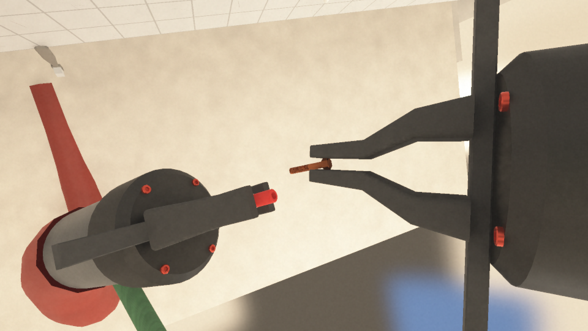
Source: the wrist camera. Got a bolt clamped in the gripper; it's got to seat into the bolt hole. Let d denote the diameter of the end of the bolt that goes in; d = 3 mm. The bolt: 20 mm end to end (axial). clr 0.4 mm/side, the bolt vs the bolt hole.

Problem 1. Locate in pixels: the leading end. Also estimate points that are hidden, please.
[290, 171]
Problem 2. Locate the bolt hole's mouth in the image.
[273, 195]
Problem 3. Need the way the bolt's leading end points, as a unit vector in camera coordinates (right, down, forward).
[-0.86, 0.18, 0.48]
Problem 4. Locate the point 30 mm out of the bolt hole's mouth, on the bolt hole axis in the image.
[330, 179]
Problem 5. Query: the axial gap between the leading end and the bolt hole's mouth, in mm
12.3
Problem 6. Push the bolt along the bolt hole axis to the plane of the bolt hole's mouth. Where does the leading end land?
[269, 177]
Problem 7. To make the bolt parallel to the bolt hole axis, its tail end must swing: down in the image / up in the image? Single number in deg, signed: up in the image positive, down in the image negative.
5.6
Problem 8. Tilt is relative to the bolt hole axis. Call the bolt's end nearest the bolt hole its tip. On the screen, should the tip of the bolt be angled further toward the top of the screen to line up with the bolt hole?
No
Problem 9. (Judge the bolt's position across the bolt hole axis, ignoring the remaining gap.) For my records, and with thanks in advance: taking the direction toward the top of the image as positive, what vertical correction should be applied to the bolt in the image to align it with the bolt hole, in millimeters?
-8.6 mm
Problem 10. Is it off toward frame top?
Yes
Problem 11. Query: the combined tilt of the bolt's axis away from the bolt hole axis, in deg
5.7
